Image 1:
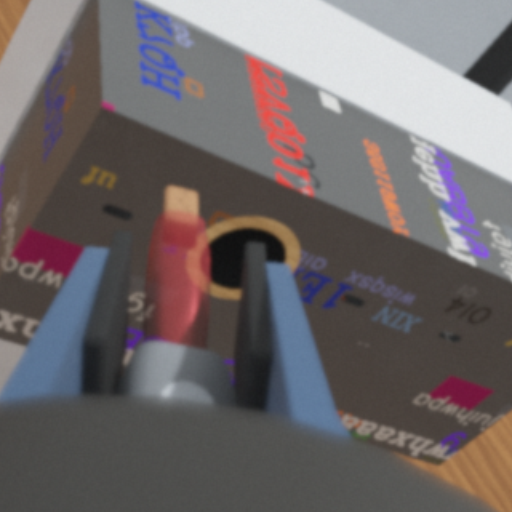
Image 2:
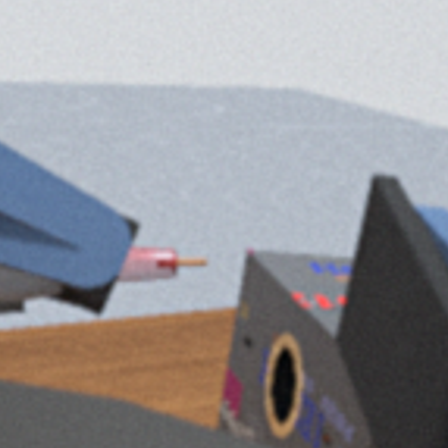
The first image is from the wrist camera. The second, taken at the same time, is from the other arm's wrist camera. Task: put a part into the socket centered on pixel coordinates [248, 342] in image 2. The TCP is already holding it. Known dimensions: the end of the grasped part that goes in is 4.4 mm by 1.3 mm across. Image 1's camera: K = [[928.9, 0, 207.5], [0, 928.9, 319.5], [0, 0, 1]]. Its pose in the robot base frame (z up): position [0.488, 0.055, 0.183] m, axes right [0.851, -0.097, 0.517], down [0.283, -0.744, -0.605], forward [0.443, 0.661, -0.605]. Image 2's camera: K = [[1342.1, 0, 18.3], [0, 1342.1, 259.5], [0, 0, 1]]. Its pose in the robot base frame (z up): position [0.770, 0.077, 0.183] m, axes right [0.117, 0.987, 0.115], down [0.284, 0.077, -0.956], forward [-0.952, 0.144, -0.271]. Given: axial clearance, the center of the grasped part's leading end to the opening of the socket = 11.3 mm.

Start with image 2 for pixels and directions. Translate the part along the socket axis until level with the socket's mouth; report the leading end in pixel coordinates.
(262, 266)
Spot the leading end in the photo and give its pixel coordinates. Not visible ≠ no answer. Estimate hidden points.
(205, 262)
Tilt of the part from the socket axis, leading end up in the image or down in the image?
Up
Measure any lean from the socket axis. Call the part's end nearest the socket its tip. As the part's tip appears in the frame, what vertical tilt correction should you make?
Tip tilted down
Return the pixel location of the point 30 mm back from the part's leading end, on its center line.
(46, 267)
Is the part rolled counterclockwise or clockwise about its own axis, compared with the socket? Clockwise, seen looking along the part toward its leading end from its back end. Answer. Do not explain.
Counterclockwise
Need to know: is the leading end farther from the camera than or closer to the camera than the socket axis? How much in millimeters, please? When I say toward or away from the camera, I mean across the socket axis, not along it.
Closer, 5 mm
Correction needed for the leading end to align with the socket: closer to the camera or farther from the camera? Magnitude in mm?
Farther, 5 mm
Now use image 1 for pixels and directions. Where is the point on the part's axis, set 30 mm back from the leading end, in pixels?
(173, 384)
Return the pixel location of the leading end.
(181, 192)
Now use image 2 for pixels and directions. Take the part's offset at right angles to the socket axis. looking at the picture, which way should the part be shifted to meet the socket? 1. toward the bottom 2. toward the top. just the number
1
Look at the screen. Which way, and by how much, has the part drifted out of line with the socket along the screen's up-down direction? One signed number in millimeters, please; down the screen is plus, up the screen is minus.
-15 mm
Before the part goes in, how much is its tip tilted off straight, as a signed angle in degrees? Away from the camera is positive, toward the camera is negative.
-5°
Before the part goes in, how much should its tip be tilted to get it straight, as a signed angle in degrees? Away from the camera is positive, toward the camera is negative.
+5°
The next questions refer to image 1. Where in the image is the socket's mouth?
(117, 212)
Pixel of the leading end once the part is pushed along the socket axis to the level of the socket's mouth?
(175, 139)
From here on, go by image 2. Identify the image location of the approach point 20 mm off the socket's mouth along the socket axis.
(147, 335)
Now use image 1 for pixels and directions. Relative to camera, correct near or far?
Far
